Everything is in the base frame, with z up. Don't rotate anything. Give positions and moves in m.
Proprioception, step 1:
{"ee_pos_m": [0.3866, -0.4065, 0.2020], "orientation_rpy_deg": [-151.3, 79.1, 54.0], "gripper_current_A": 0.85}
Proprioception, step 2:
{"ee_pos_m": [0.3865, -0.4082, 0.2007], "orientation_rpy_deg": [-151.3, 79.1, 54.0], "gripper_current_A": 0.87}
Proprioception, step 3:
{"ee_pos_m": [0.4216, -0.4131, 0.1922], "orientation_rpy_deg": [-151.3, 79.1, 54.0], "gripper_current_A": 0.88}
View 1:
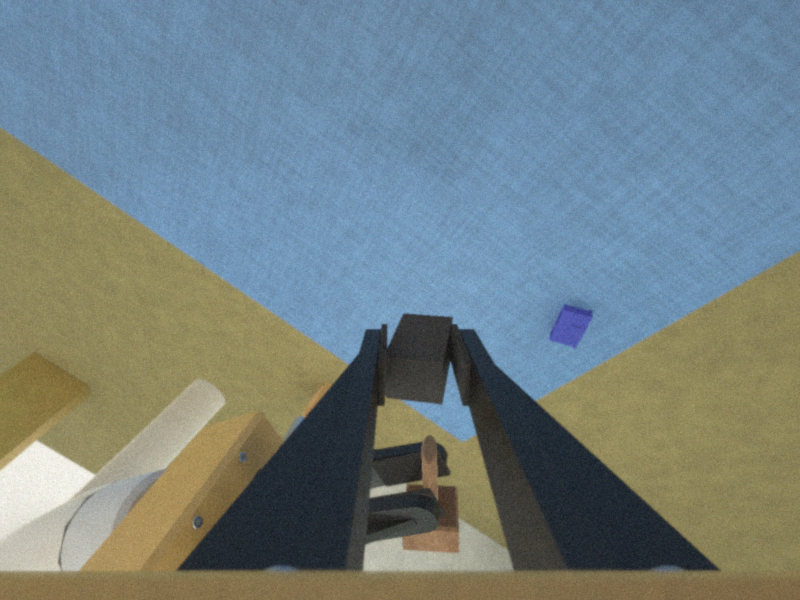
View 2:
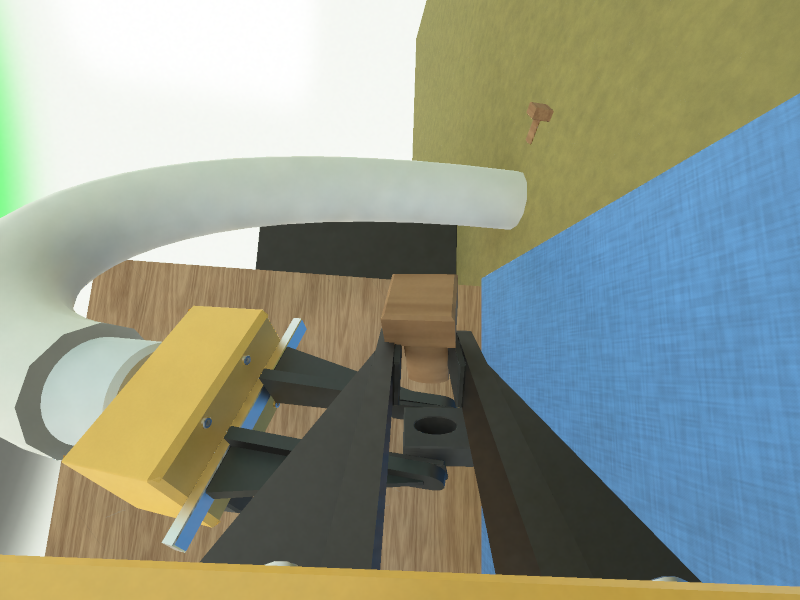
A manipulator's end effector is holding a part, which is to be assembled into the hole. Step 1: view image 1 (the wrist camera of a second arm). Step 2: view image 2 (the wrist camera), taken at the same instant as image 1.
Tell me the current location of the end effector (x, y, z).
[0.4216, -0.4131, 0.1922]
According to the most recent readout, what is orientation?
[-151.3, 79.1, 54.0]
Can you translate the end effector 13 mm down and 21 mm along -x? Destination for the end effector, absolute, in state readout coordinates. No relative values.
[0.4006, -0.4131, 0.1792]
